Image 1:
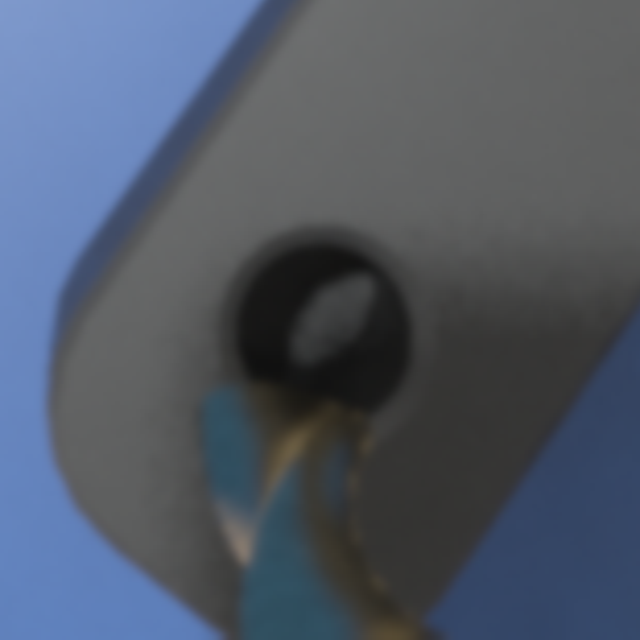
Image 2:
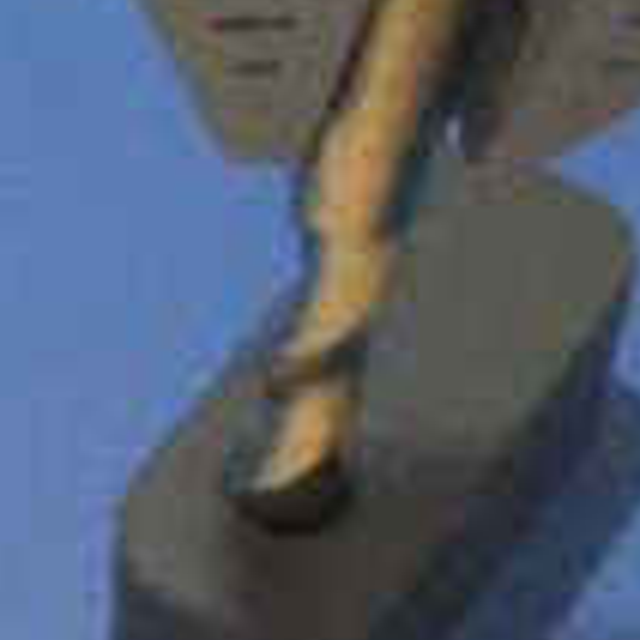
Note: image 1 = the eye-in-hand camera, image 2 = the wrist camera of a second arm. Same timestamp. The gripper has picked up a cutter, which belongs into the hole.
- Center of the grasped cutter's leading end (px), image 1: (280,425)
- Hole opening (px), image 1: (325,338)
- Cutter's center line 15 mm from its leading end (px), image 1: (319,559)
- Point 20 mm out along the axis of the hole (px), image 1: (366,409)
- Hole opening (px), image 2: (296,481)
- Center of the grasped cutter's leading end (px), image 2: (269,491)
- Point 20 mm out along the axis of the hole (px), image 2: (314,324)
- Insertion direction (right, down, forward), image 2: [0.04, 0.65, 0.76]
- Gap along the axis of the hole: 3.9 mm
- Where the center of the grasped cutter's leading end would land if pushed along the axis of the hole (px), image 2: (266,519)
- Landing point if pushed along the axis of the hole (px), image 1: (275,410)
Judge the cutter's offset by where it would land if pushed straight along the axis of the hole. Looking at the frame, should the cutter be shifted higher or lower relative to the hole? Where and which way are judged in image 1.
Higher
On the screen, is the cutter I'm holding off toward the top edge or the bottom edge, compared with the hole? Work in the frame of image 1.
bottom
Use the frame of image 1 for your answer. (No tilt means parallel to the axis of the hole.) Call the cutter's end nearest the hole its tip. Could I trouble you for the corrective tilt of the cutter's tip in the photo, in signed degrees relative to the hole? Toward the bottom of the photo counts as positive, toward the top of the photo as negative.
+12°
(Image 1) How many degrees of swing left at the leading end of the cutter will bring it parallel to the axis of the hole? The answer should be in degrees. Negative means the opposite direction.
-2
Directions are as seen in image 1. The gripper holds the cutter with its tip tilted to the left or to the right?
The tip is tilted to the left.
